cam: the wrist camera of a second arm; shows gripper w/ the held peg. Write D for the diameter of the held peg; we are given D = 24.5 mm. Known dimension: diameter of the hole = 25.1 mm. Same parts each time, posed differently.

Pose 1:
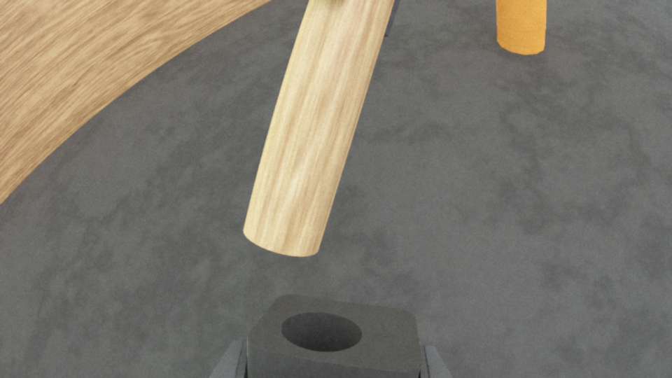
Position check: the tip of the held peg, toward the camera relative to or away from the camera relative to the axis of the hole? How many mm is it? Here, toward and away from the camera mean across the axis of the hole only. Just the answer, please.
Away, 10.7 mm
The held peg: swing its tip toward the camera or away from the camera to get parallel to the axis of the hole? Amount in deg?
Toward, 5°
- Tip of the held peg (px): [281, 238]
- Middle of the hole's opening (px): [321, 330]
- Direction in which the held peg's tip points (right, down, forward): [-0.29, 0.94, 0.17]

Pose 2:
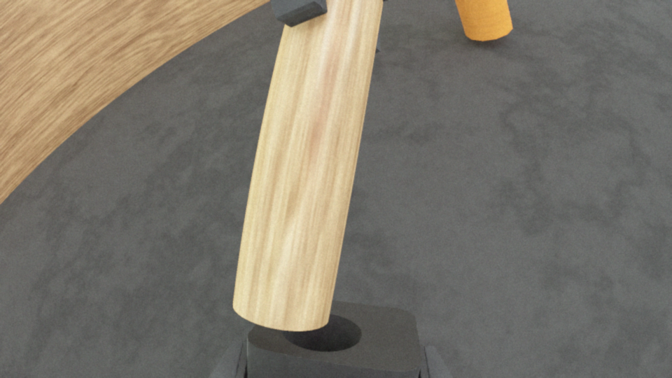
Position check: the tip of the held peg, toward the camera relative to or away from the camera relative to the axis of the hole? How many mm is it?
Toward, 15.5 mm
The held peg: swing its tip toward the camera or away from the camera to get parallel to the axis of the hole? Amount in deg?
Away, 7°
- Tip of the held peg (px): [280, 311]
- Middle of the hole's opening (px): [321, 330]
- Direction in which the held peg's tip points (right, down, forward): [-0.17, 0.98, -0.02]

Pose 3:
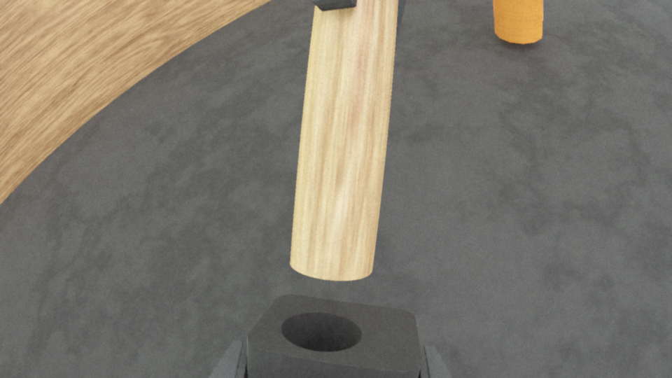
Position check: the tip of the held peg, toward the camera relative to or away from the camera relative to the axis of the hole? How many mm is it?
Away, 3.2 mm
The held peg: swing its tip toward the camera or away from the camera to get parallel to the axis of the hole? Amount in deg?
0°
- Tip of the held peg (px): [331, 265]
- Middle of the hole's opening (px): [321, 330]
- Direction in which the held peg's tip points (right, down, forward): [-0.10, 0.99, 0.10]

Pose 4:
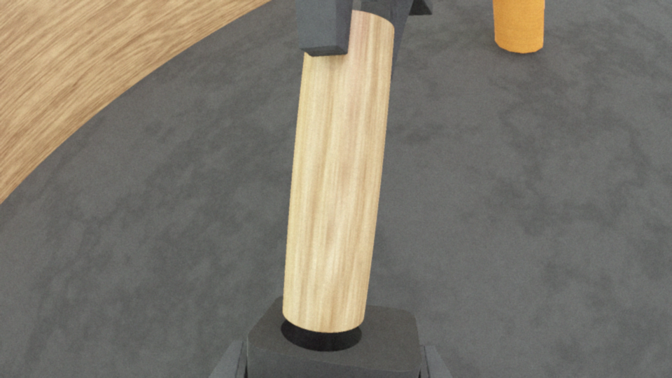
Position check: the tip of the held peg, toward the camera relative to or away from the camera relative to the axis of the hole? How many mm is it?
0.0 mm
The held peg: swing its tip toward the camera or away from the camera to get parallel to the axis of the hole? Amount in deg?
0°
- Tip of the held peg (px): [323, 312]
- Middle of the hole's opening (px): [321, 330]
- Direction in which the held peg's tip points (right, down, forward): [-0.10, 0.99, 0.10]
